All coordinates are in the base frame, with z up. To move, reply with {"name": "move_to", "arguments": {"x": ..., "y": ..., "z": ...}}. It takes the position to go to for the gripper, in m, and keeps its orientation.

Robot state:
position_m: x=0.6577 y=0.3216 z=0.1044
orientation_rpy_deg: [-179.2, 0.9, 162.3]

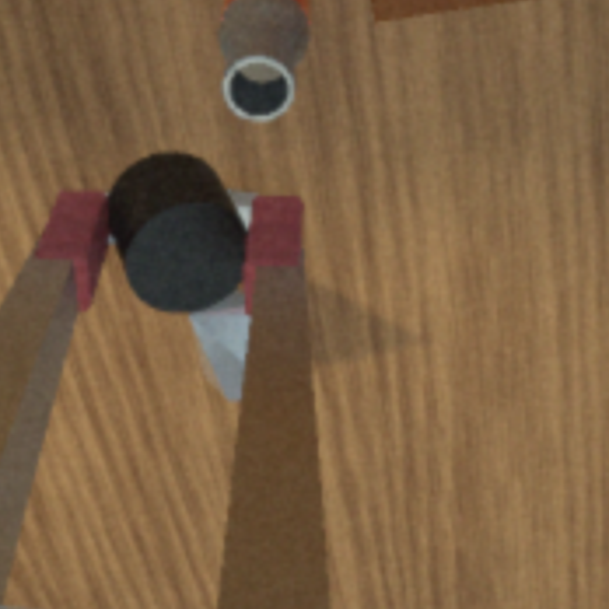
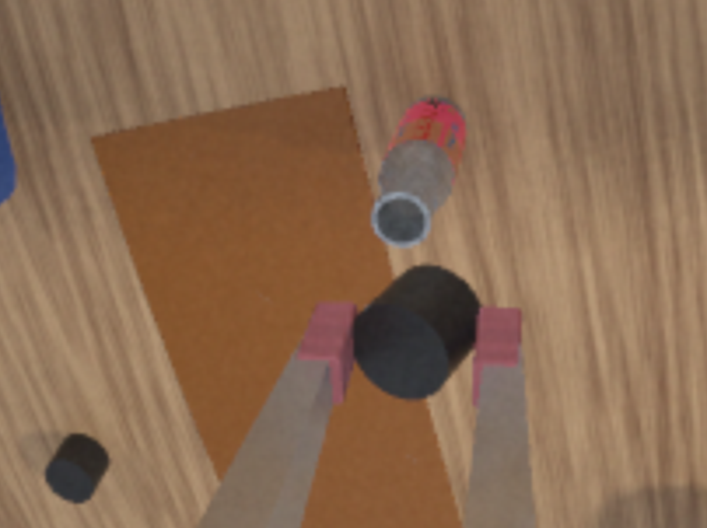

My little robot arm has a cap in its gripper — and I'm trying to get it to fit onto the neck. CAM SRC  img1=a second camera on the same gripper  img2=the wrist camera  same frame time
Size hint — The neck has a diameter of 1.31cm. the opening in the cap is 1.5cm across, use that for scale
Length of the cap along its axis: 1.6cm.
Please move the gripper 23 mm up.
{"name": "move_to", "arguments": {"x": 0.6577, "y": 0.3216, "z": 0.1274}}
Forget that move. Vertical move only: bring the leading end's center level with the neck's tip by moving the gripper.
{"name": "move_to", "arguments": {"x": 0.6577, "y": 0.3216, "z": 0.0653}}
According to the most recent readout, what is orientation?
[-179.2, 0.9, 162.3]
